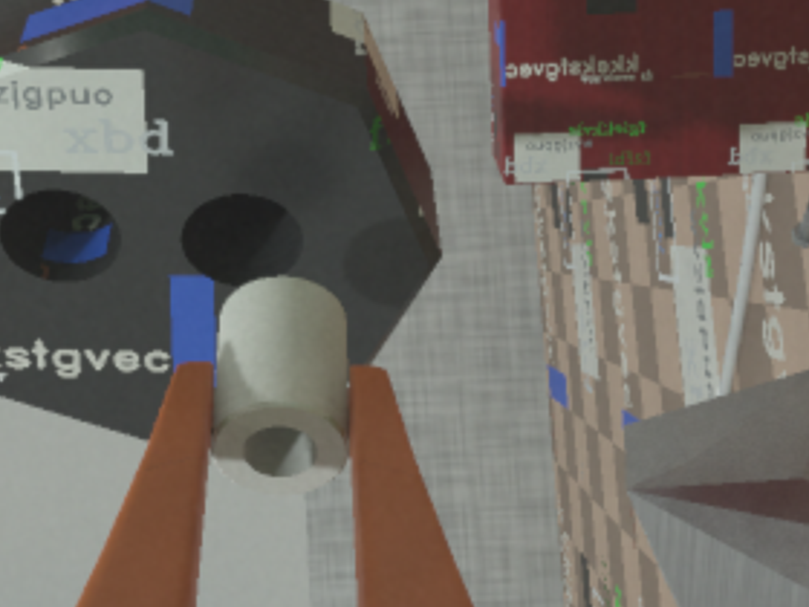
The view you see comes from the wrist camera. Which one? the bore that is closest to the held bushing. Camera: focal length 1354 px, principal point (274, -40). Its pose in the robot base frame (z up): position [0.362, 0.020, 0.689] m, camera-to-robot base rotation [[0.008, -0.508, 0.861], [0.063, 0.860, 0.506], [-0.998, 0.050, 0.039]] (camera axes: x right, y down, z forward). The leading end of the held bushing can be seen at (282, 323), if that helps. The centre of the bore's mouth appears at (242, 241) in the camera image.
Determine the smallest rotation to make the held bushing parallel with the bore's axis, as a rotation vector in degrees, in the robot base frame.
[0, 0, 1]

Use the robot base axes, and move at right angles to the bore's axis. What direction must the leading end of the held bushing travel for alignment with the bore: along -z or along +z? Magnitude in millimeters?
+z, 5 mm

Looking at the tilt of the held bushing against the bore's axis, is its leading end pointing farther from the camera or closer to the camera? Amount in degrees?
Closer, 1°

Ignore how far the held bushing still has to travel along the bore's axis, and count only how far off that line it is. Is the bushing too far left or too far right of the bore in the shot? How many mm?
Right, 5 mm

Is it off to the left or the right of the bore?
right

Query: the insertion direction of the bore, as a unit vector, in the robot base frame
[1.00, 0.00, -0.01]

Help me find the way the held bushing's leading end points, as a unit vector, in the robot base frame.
[1.00, -0.01, -0.01]

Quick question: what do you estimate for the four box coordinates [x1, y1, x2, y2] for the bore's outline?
[181, 194, 303, 286]

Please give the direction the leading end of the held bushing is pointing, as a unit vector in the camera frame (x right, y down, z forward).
[0.02, -0.52, 0.86]

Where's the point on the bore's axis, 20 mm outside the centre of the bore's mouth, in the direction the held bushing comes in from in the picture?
(235, 361)

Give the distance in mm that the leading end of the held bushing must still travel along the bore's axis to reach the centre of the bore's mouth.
14 mm

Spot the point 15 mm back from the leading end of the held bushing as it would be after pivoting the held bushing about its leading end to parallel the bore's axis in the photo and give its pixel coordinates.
(280, 424)

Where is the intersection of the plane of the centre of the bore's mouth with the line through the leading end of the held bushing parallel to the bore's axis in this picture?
(284, 243)
